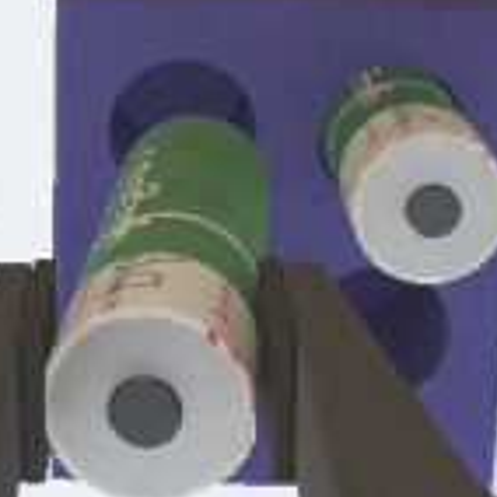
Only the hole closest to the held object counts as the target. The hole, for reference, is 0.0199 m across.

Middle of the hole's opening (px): (182, 132)
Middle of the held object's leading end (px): (195, 186)
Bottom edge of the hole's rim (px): (181, 203)
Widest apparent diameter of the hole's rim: 148 px
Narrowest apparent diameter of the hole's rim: 143 px
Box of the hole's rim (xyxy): [109, 60, 256, 203]
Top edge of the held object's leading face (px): (196, 114)
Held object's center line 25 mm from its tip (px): (180, 253)
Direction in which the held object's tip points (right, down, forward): [0.11, -0.30, 0.95]
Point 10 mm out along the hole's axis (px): (184, 152)
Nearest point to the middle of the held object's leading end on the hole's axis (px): (185, 173)
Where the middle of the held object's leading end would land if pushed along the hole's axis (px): (191, 145)
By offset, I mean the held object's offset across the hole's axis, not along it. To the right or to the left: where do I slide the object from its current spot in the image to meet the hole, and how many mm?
To the left, 1.2 mm
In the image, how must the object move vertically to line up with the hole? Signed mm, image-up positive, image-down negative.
+1.7 mm
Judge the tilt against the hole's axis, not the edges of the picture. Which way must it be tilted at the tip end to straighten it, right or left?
left
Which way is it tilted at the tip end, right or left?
right
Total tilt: 5 degrees
